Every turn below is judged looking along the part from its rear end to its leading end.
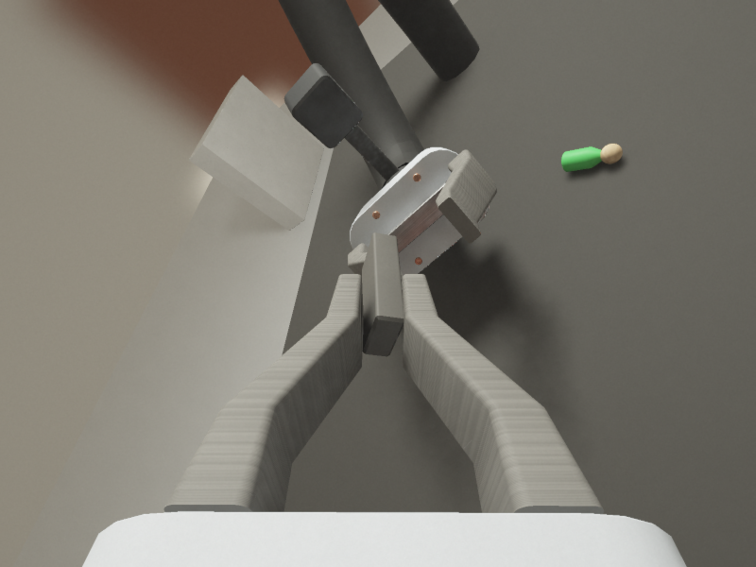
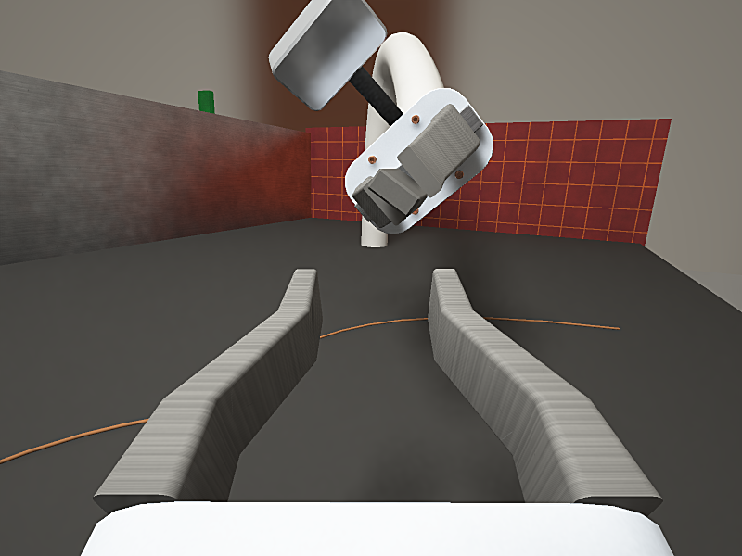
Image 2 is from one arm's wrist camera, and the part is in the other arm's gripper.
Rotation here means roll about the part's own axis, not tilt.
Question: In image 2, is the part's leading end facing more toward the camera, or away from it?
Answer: Toward

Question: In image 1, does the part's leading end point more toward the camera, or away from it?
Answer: Away

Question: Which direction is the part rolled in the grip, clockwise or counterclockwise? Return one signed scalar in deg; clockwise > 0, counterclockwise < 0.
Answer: +14.4

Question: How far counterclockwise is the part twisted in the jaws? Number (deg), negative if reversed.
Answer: -14.4
